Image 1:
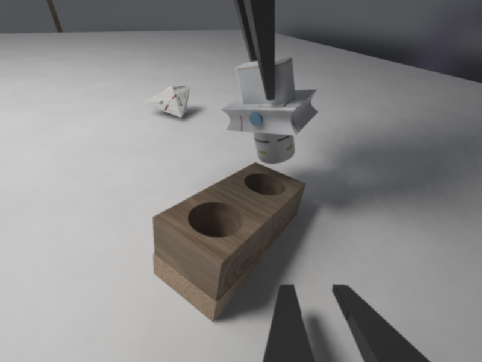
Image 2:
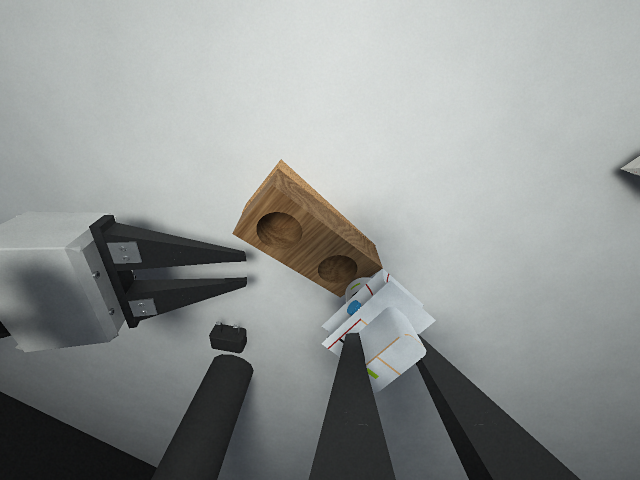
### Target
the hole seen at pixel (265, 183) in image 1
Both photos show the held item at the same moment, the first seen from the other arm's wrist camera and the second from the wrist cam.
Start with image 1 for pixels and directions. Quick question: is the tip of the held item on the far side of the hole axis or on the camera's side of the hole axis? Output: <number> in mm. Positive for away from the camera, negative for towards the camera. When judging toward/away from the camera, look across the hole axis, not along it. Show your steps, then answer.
Image 1: tip at (276, 154), hole at (265, 183)
Image 2: tip at (363, 293), hole at (337, 270)
Let g be the gap along the axis, d the offset away from image 1's camera, and s the offset to the right in image 1
s ≈ 3.6 mm
In image 1 it looks 25.3 mm out along the axis: 0.87 g + 0.49 d - 0.01 s = 25.3
In image 2 it looks 18.5 mm across the axis (right is positive): 0.9 d - 0.44 s = 18.5
Solving: g = 16.6 mm, d = 22.3 mm
Final answer: 22.3
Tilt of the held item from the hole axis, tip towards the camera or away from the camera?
Away
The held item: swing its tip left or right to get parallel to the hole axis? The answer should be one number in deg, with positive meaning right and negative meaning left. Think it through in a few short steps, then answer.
Tip at (276, 154)
30 mm back along its center line: (271, 119)
If it were straight, that would be at (284, 118)
The difference has a component of 13.0 px left
At about 1.33 px/mm, that's 13.0 / 1.33 = 9.8 mm
Its tail end leans asin(9.8 / 30) = 19° that way, so its tip points right
Final answer: -19
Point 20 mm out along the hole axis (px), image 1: (270, 160)
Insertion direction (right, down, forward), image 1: [-0.15, 0.86, 0.50]
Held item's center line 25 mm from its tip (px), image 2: (370, 312)
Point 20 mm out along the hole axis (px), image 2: (339, 289)
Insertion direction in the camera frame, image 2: [-0.02, -0.61, 0.79]
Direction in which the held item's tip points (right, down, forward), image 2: [0.00, -0.29, 0.96]
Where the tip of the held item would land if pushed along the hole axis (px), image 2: (360, 278)
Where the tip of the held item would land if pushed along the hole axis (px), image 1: (272, 172)
